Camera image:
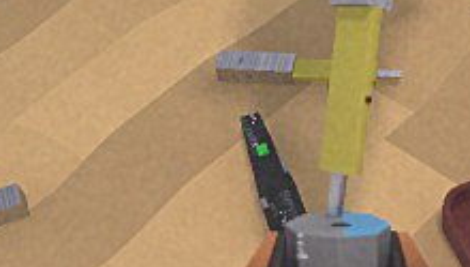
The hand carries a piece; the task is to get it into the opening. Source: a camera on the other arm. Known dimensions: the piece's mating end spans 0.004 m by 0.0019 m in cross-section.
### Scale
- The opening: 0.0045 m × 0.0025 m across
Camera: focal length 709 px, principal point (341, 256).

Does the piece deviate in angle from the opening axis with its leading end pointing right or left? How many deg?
7 degrees left

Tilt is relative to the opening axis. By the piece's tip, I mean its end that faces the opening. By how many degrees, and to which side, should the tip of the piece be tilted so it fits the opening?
7° to the right

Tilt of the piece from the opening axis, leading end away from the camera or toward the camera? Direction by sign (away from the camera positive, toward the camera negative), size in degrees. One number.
-3

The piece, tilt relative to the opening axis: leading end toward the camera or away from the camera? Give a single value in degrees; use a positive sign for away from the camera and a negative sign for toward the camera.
-3

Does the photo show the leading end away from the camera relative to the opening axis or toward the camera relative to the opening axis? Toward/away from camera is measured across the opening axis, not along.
Away

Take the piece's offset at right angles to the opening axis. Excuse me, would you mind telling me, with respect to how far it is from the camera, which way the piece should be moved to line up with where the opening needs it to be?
Nearer the camera

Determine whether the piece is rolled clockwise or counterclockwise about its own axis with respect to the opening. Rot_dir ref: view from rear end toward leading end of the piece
Clockwise

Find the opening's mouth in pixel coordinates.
(340, 225)

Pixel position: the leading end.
(334, 215)

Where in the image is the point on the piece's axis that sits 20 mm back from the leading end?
(345, 128)

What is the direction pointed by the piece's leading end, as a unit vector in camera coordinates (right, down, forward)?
[-0.12, 0.97, 0.21]

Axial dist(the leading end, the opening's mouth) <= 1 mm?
Yes

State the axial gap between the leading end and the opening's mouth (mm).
0.7
